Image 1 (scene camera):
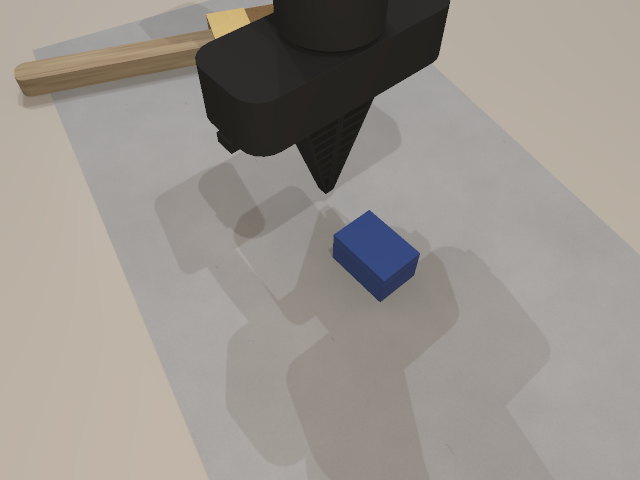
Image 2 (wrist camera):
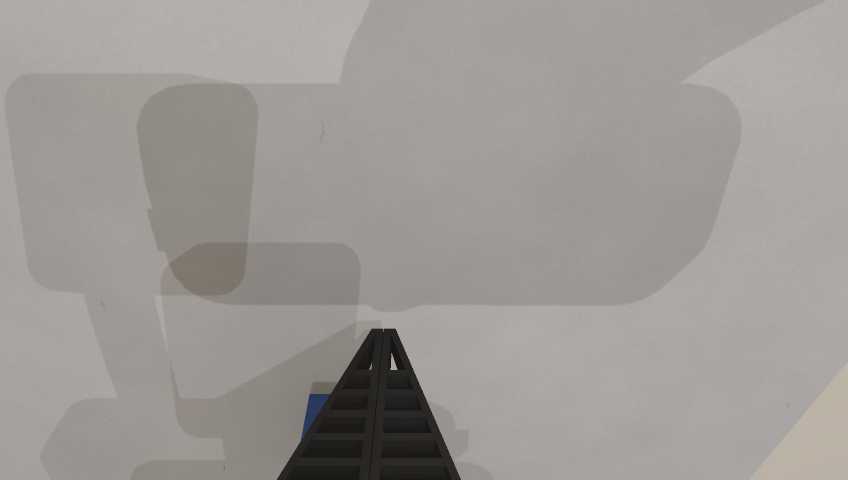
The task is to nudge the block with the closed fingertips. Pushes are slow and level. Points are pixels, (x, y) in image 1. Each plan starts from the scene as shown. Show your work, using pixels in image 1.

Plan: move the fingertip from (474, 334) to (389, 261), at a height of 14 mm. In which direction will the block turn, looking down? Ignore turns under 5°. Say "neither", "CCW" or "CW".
Center of mass: (374, 255)
The line of the push goes through the center of mass.
That leaves almost no lever to turn it.
Answer: neither

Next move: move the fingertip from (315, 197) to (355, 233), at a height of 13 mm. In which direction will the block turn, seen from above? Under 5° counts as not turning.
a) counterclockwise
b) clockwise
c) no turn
Center of mass: (374, 255)
The line of the push goes through the center of mass.
That leaves almost no lever to turn it.
Answer: c
